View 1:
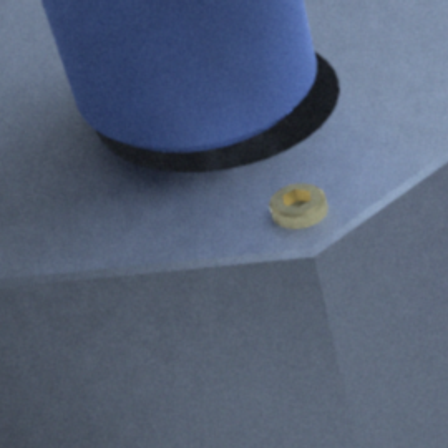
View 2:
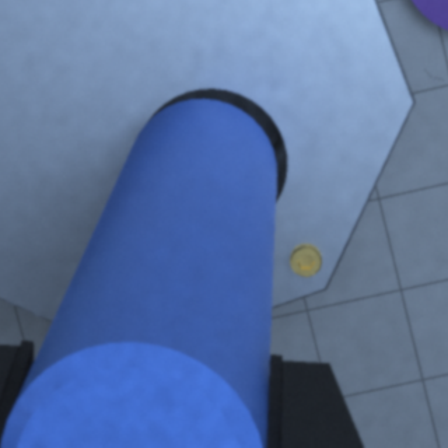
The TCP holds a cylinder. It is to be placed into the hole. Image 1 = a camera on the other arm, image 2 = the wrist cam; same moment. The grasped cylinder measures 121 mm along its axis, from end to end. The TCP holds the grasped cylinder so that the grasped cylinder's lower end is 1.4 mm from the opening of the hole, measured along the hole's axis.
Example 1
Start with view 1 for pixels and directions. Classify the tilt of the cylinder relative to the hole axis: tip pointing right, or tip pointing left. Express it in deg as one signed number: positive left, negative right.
0
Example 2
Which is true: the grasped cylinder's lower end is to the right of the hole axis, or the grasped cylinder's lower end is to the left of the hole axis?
left
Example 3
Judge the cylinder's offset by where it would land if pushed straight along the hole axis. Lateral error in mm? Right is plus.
-1.8 mm
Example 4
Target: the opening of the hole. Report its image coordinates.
(217, 100)
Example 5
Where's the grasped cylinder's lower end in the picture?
(200, 92)
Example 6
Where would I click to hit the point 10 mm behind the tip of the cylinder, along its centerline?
(181, 21)
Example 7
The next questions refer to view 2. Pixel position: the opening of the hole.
(211, 163)
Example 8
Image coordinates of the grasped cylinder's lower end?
(203, 169)
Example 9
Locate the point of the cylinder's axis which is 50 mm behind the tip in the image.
(182, 255)
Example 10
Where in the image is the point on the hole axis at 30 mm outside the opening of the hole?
(201, 209)
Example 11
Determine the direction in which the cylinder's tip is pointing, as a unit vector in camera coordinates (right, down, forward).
[0.05, -0.11, 0.99]
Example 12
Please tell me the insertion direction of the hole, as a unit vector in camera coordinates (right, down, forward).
[0.05, -0.11, 0.99]
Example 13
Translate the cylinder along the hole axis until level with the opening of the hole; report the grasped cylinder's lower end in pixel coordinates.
(203, 167)
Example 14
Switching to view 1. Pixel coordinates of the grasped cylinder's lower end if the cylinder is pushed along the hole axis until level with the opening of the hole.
(203, 102)
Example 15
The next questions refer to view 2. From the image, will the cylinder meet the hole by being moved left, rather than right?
No
